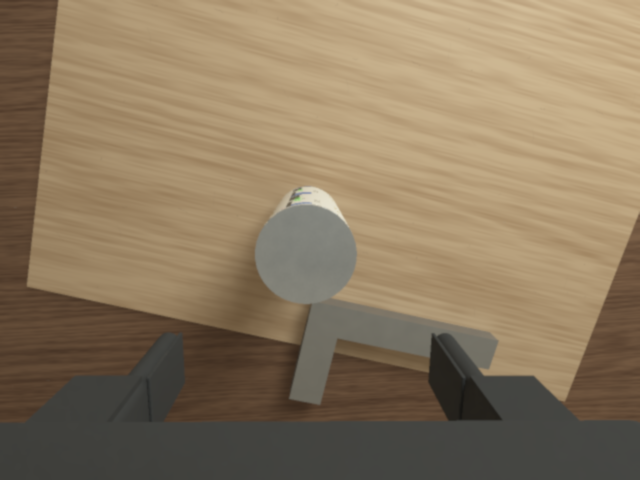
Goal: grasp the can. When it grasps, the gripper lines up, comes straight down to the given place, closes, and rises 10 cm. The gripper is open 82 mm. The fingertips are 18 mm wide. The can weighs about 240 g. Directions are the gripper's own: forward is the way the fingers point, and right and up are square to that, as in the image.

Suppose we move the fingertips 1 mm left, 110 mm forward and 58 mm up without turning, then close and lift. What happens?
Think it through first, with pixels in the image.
Open fingertips: (234, 170) and (379, 172)
Their height above the table: 106 mm
Way in: clear.
Between the pads: nothing. They close 7 mm to the side of it.
Answer: The fingers miss it, and close on air.

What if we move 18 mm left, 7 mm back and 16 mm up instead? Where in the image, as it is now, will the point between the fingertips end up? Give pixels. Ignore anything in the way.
(249, 320)

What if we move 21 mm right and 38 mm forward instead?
(357, 314)
